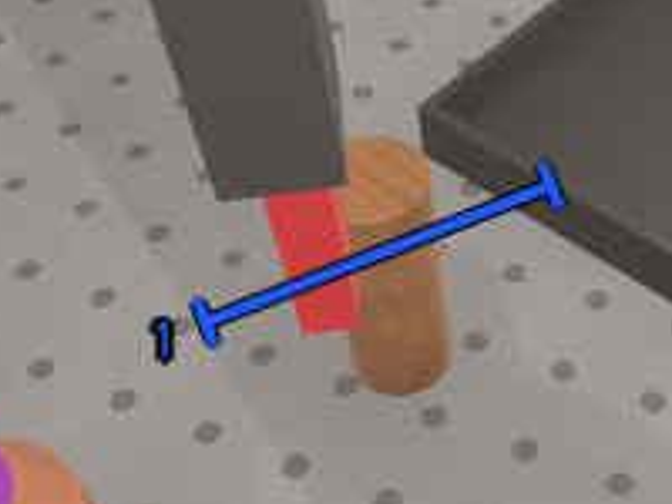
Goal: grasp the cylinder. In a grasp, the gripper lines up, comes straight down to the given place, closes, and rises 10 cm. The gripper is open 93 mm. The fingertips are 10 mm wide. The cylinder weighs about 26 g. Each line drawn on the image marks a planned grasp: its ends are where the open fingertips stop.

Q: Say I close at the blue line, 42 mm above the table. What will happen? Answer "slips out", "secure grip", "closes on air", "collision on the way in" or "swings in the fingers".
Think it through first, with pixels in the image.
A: Open fingertips: [205, 322] and [550, 185]
Way in: clear.
The fingers overlap it by 29 mm from their tips.
Width at the pads: 27 mm
Once gripped, the pads press on it head-on.
Weight: about 26 g
Center of mass: [387, 274], 2 mm horizontally from the middle of where it's gripped
The pads can hold that.
Answer: secure grip
